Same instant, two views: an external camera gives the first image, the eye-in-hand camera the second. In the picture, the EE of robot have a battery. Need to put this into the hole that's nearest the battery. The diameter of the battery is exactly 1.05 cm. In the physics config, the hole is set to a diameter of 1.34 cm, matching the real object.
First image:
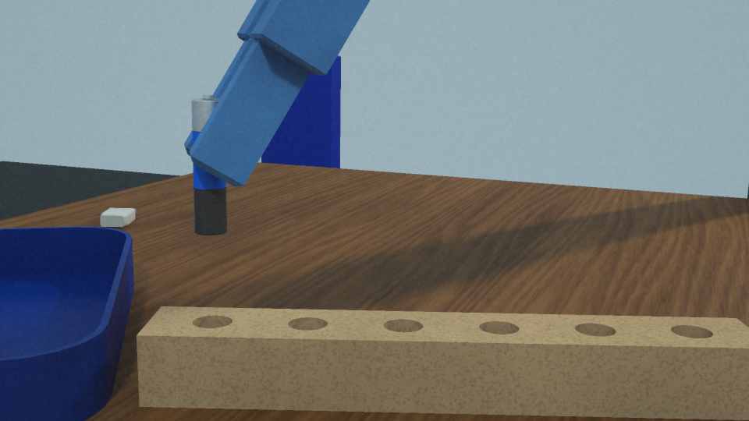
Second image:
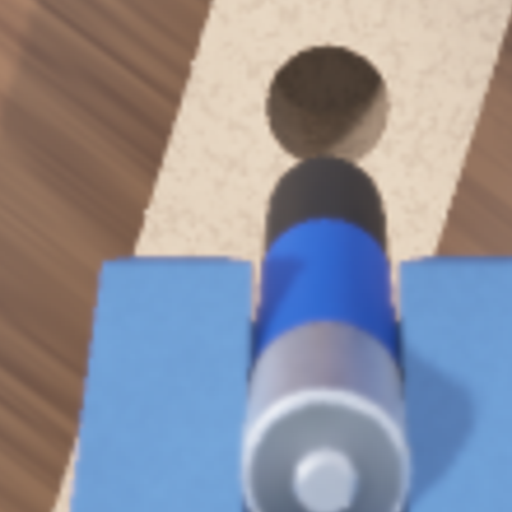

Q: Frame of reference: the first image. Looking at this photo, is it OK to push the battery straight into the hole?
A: Yes. It's lined up and straight, so push it straight in.
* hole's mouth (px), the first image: (212, 321)
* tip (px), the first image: (211, 232)
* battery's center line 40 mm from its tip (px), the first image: (208, 111)
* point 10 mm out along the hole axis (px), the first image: (211, 293)
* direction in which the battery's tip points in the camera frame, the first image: [-0.02, 0.98, 0.20]
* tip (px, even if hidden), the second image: (325, 213)
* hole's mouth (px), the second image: (327, 106)
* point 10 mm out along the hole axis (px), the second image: (327, 136)
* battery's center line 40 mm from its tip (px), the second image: (325, 443)
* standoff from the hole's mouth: 30.8 mm
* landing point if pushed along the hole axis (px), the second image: (325, 107)
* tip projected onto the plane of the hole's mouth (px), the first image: (212, 321)
